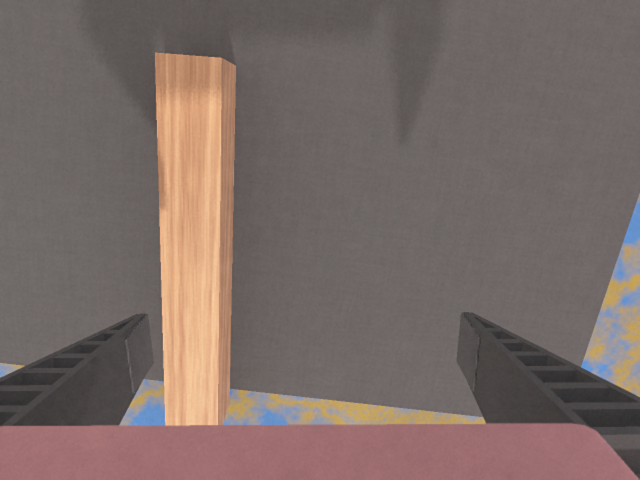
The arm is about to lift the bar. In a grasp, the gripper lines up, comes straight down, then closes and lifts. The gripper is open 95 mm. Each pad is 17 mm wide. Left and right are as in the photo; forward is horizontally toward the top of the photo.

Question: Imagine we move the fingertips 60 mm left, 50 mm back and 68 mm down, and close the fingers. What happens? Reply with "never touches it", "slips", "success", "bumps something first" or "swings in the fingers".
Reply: success
